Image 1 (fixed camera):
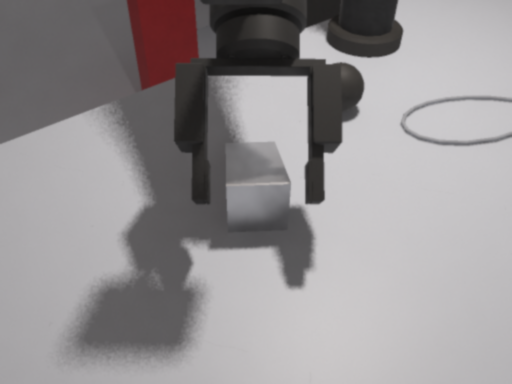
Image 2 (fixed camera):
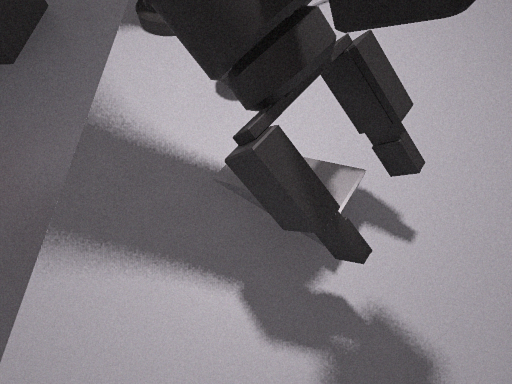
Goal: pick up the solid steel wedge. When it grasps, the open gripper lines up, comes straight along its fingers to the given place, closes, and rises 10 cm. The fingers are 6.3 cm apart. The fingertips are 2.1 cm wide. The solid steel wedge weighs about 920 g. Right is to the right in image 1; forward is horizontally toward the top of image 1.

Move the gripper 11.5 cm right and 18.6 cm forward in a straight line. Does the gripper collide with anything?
Yes
